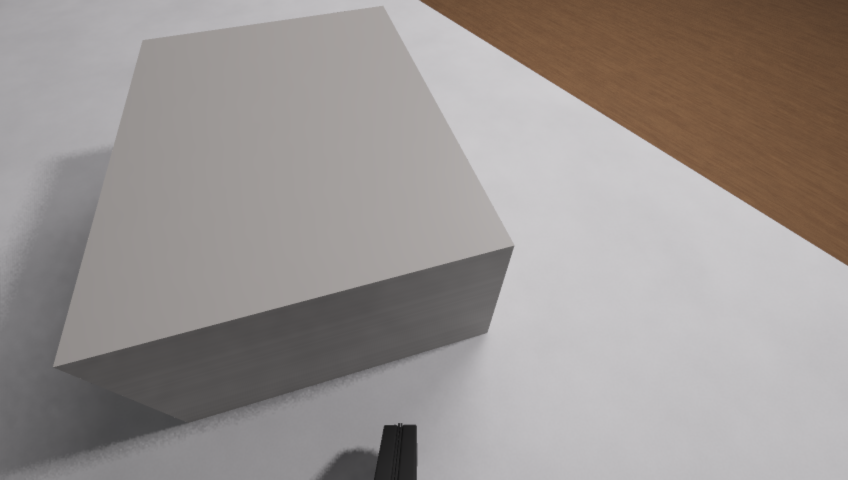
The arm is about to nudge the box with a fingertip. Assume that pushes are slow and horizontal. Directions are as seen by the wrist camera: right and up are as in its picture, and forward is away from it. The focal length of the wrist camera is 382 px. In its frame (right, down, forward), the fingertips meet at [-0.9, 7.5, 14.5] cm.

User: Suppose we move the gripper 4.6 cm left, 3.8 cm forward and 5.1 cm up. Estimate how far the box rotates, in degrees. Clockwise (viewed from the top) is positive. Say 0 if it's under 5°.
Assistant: 8

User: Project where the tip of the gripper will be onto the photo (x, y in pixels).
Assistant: [308, 291]
